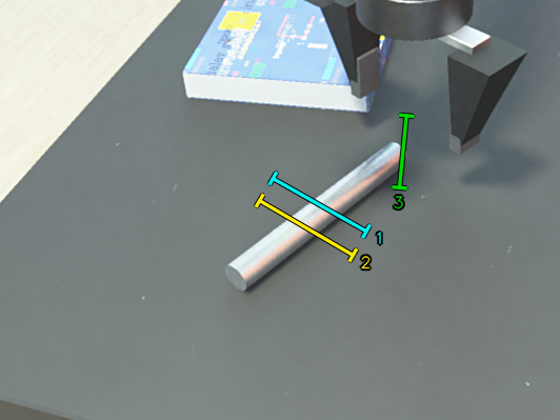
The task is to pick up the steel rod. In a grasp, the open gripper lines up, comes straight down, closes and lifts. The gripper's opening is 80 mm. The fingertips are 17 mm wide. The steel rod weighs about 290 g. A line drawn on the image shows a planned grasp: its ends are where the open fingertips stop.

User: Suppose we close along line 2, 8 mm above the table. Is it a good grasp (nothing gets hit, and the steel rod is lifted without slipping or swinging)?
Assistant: Yes
